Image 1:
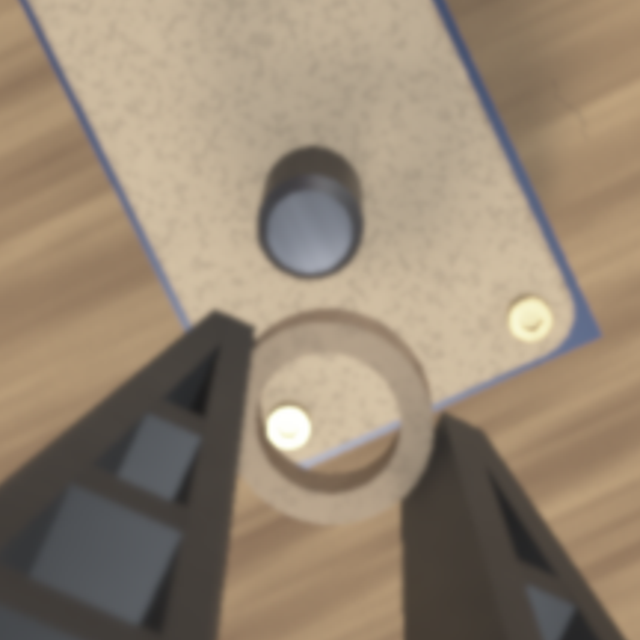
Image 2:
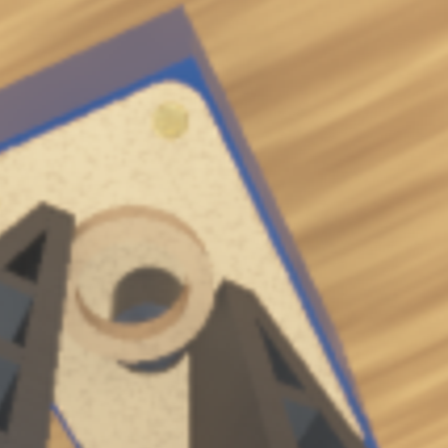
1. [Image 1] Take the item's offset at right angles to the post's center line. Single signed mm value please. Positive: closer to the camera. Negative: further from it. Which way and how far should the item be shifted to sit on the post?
15

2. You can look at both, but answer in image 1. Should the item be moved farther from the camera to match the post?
No

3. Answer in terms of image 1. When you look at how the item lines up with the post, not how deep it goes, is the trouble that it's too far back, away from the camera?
Yes

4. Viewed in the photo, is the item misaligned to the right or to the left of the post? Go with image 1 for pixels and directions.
Right

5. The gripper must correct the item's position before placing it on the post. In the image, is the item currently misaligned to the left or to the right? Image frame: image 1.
To the right

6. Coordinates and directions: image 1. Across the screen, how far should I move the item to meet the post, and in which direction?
3 mm to the left
